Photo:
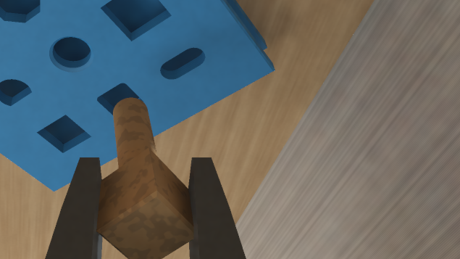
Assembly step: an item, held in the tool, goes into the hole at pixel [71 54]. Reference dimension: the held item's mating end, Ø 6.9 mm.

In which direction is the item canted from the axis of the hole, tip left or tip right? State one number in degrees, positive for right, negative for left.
-3
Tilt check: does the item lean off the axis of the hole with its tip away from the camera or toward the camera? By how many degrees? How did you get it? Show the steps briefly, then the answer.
If it were straight, the item would be seen about 43° from end-on
It's seen about 31° from end-on
Its back end leans 43 - 31 = 12° toward the camera, so its tip points away from the camera
Answer: 12° away
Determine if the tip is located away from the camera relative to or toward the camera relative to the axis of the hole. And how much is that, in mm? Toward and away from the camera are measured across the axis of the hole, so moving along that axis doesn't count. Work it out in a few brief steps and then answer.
Tip at (130, 113), hole at (71, 54)
Gap along the axis ≈ 11.2 mm
Pushed straight in, it lands at (129, 77)
Its miss has a component of 20.4 px away from the camera
Scale that way ≈ 3.83 px/mm
Offset = 20.4 / 3.83 = 5.3 mm
Answer: 5.3 mm away
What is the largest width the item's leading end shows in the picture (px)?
35
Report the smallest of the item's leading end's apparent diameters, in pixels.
30
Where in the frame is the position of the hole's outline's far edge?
(71, 69)
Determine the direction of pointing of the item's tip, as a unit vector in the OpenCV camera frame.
[-0.10, -0.51, 0.85]
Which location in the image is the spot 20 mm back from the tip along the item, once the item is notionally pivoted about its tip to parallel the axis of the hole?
(133, 192)
